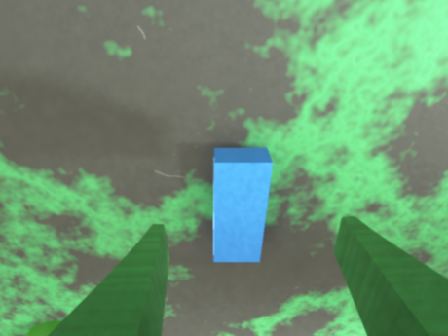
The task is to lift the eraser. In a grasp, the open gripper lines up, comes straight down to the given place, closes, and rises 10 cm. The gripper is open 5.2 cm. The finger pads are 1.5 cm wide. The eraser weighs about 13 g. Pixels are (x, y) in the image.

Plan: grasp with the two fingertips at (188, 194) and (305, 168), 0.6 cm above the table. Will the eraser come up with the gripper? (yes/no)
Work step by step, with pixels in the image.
Way in: clear.
The fingers overlap it by 0.6 cm from their tips.
Width at the pads: 2.7 cm
Once gripped, the pads press on it head-on.
Weight: about 13 g
Center of mass: (238, 208), 1.5 cm horizontally from the middle of where it's gripped
The pads can hold that.
Answer: yes
